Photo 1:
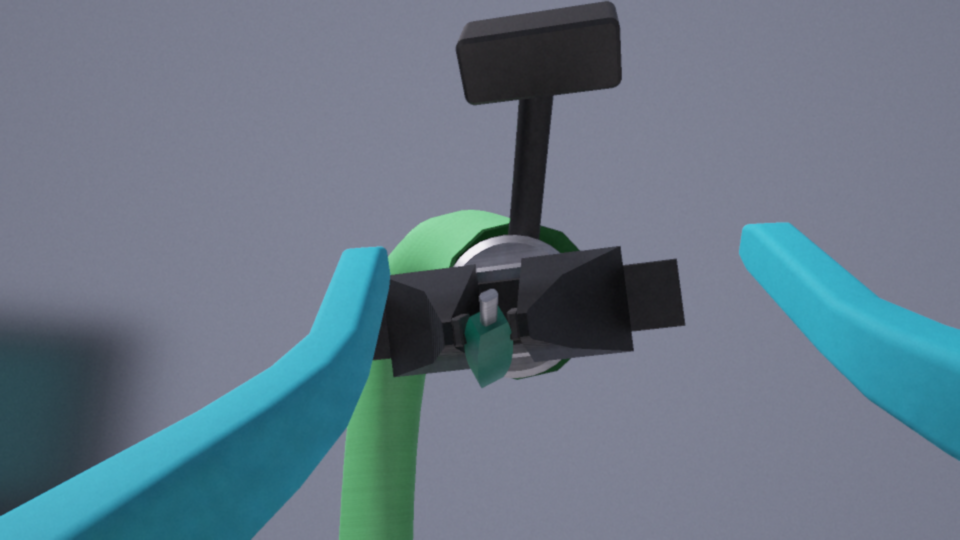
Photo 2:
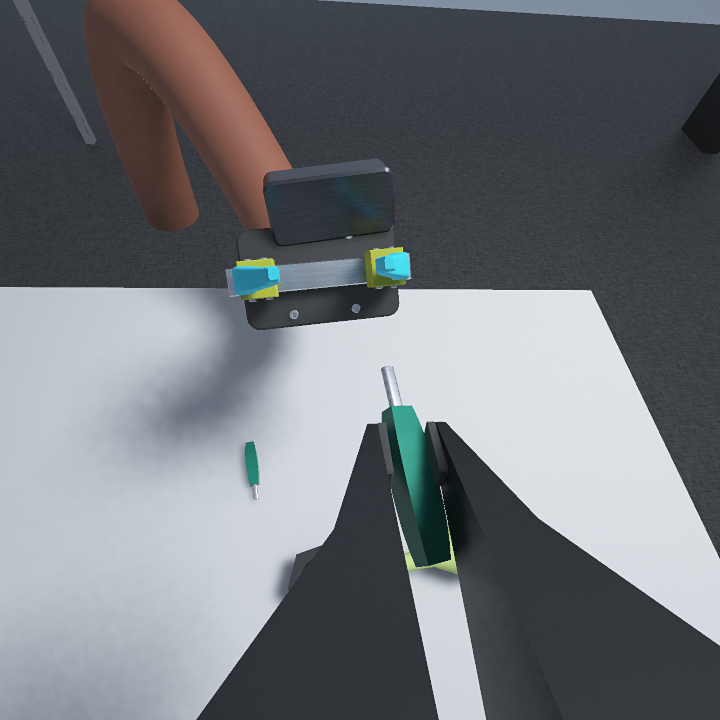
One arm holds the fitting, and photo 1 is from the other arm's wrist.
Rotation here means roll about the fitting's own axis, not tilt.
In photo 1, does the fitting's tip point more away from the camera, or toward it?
Toward
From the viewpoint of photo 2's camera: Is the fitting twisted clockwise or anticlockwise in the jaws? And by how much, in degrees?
Clockwise, 24.6°
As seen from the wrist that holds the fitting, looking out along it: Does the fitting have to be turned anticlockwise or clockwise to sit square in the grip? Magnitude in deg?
Anticlockwise, 24.6°
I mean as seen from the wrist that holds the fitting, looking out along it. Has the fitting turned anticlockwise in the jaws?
No
